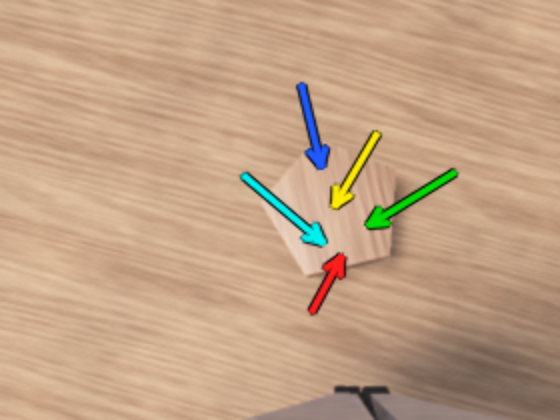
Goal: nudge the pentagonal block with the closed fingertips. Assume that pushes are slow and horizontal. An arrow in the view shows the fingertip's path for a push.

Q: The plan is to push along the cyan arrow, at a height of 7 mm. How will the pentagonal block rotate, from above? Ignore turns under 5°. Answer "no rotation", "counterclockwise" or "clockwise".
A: counterclockwise
